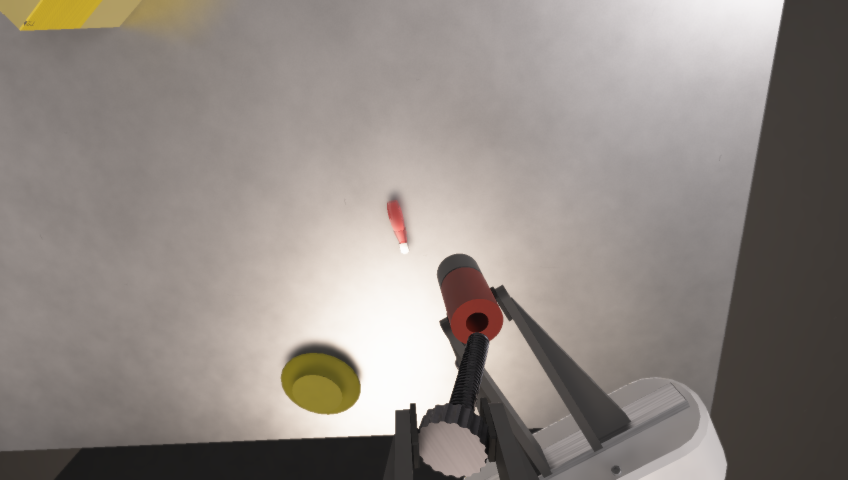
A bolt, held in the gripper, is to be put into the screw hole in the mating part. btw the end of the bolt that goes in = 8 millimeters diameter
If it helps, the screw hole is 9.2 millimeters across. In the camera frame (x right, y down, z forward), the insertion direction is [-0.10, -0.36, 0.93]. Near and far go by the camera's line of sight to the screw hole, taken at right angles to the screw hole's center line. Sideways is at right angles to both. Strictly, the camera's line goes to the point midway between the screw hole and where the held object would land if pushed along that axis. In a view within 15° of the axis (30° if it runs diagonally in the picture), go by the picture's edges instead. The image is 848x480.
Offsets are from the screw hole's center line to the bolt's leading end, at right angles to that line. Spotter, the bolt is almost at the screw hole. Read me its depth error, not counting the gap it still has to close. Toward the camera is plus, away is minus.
+5 mm
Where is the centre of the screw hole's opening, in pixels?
(477, 322)
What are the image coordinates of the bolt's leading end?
(478, 341)
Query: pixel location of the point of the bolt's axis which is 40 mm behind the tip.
(456, 427)
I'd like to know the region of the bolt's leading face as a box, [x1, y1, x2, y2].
[468, 332, 489, 350]
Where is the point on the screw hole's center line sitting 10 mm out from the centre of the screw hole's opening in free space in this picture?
(482, 336)
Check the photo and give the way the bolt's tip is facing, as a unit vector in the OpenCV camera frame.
[0.26, -0.39, 0.88]
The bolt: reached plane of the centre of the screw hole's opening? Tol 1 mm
No
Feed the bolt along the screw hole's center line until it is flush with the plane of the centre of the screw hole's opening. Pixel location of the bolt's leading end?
(468, 314)
